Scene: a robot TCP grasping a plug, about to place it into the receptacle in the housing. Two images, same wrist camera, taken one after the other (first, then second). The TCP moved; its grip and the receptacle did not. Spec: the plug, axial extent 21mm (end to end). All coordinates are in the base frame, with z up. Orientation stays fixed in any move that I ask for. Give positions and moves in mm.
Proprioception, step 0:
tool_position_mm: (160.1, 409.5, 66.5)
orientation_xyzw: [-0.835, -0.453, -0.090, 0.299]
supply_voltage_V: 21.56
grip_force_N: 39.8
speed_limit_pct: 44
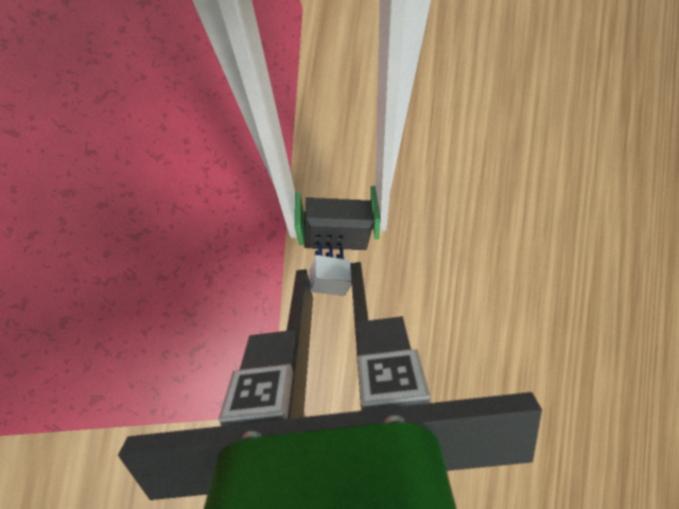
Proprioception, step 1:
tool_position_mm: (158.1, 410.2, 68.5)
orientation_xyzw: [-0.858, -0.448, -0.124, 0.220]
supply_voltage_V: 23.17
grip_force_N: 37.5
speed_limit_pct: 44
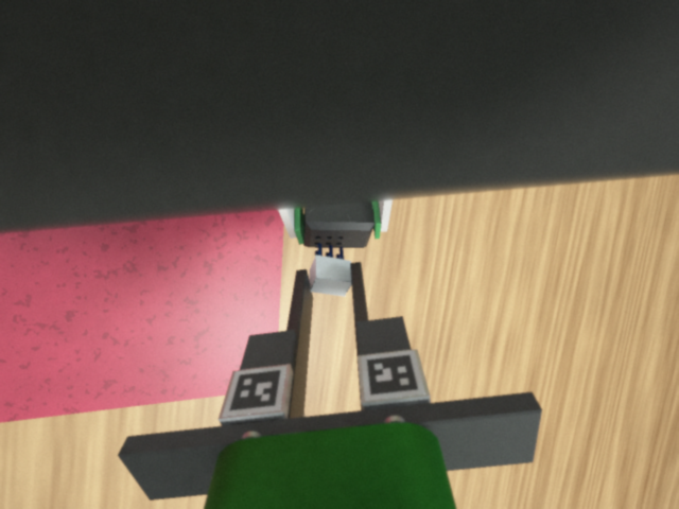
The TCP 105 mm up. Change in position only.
(0.0, 0.0, 105.0)
